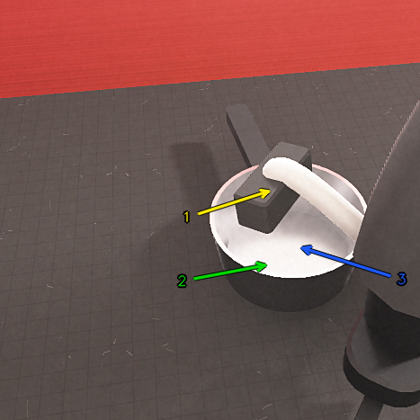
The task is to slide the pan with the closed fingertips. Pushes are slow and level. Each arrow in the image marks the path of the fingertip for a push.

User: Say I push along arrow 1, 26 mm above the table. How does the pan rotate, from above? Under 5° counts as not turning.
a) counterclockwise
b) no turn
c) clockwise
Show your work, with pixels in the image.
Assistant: The push goes from [198, 213] to [268, 191].
In the image, it goes mostly right.
The center of mass is at [285, 236].
The push's line passes above the center of mass.
Pushing right, above the center of mass, turns it clockwise.
Answer: c
